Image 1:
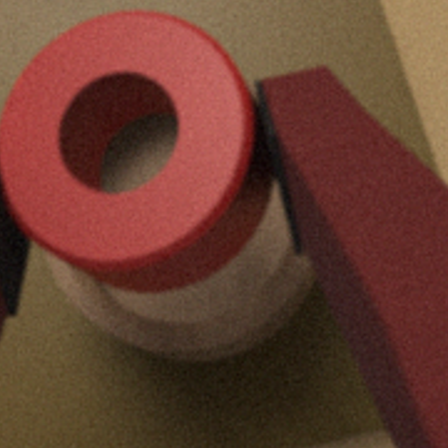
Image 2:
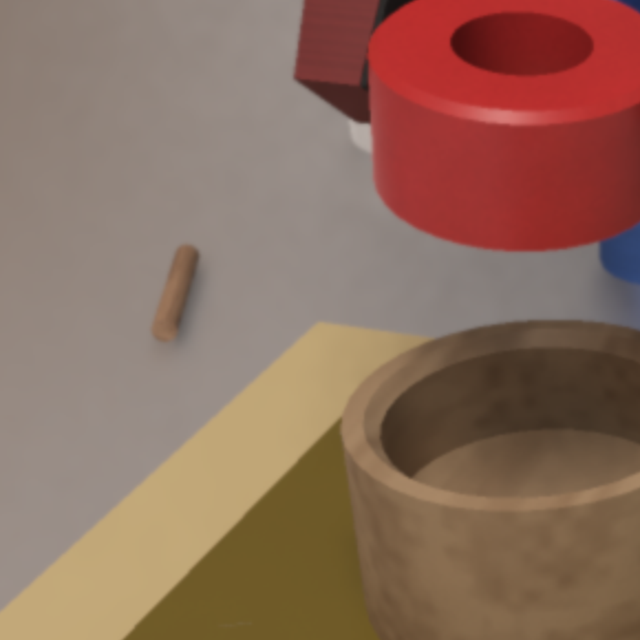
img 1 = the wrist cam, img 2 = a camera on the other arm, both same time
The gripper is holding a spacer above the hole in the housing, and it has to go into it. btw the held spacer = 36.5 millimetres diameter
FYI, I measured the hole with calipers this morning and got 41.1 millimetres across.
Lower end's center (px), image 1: (154, 167)
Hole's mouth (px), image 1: (178, 201)
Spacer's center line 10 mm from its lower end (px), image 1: (134, 148)
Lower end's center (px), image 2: (520, 173)
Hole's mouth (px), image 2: (533, 406)
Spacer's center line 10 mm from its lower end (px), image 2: (521, 102)
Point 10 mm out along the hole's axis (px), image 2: (528, 340)
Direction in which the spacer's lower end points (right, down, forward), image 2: [-0.06, 0.80, 0.60]
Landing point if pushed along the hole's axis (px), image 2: (538, 401)
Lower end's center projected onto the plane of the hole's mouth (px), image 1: (180, 209)
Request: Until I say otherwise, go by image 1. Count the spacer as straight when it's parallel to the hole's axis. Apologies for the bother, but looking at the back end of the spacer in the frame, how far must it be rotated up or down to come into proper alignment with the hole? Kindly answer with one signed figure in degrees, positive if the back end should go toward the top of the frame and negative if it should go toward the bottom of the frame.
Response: -3°
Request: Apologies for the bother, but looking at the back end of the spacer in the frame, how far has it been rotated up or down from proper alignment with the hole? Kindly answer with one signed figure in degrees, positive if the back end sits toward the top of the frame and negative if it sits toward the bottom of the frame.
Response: +3°
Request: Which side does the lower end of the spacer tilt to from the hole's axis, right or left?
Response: Right
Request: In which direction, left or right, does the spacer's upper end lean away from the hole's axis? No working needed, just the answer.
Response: Left
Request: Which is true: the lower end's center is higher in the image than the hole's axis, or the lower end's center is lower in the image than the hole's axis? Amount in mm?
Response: 1.5 mm lower
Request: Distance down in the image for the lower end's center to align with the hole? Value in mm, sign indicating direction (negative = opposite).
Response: -1.5
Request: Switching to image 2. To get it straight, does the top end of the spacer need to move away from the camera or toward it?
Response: Away
